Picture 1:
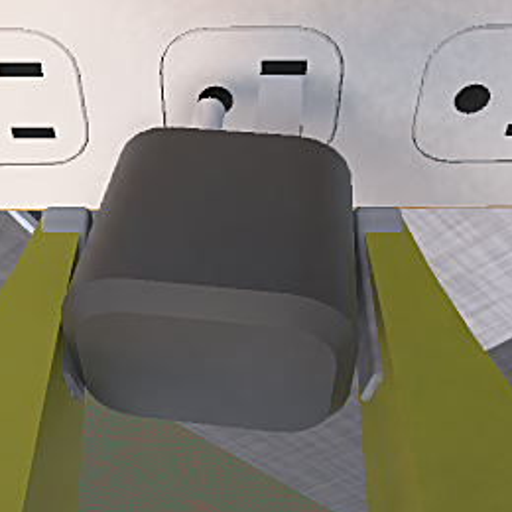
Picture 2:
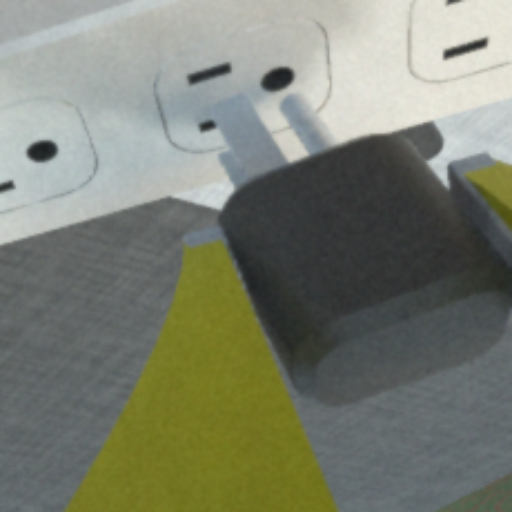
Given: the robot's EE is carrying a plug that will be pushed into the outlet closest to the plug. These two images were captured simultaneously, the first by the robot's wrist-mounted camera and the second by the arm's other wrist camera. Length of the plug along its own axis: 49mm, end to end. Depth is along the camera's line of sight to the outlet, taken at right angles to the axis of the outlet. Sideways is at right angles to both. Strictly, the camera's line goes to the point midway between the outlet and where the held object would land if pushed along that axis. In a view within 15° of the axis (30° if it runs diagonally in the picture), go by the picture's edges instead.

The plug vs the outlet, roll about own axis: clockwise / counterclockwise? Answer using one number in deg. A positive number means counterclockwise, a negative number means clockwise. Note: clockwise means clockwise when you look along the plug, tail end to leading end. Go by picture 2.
-1

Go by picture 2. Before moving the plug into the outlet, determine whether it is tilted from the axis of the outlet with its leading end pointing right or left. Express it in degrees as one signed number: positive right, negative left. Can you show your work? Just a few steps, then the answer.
Leading end at (258, 114)
30 mm back along its center line: (343, 247)
If it were straight, that would be at (319, 254)
The difference has a component of 25.1 px right
At about 7.1 px/mm, that's 25.1 / 7.1 = 3.5 mm
Its tail end leans asin(3.5 / 30) = 7° that way, so its leading end points left
=> -7

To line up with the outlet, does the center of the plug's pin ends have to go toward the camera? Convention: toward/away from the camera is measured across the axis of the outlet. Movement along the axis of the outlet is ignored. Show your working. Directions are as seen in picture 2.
Picture 2: leading end at (258, 114), outlet at (243, 89)
Picture 1: leading end at (247, 111), outlet at (251, 100)
Let g be the gap along the axis, d the offset away from picture 2's camera, and s the offset to the right in picture 2
s ≈ 0.5 mm
In picture 2 it looks 4.8 mm out along the axis: 0.74 g + 0.68 d = 4.8
In picture 1 it looks 1.6 mm out along the axis: 0.56 g - 0.83 d + 0.08 s = 1.6
Solving: g = 5.1 mm, d = 1.5 mm
=> yes

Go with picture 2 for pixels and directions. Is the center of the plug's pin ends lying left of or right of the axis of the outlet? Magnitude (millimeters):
right, 0.5 mm
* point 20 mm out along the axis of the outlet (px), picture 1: (255, 178)
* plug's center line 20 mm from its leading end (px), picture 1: (234, 194)
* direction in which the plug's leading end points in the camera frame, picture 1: [0.12, -0.62, 0.78]
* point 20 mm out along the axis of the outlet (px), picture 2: (281, 175)
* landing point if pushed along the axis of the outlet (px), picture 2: (249, 94)
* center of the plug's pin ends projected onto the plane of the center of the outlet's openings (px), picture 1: (246, 93)
